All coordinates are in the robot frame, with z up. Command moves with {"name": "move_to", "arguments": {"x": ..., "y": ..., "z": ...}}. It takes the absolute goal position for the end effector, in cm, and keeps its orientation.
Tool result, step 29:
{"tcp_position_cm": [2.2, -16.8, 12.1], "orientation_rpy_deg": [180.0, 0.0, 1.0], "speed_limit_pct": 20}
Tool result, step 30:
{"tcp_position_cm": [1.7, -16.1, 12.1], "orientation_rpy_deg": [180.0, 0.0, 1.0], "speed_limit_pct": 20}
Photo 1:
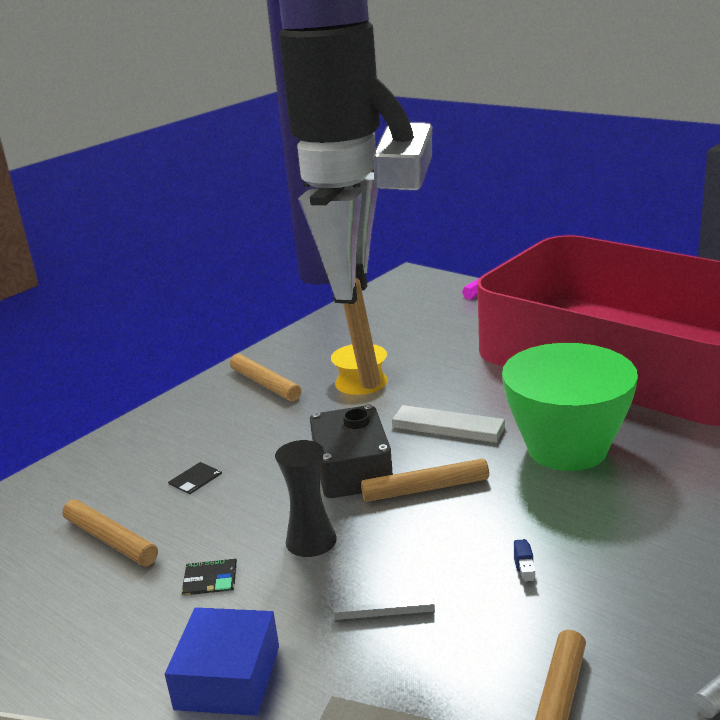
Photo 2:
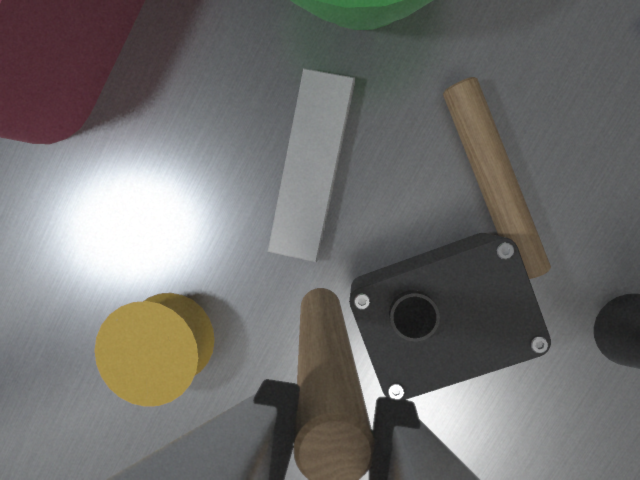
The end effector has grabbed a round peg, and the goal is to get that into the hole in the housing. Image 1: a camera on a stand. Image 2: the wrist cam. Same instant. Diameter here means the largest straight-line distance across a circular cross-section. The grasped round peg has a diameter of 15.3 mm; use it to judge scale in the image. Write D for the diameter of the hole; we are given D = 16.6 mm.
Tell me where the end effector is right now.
[1.7, -16.1, 12.1]
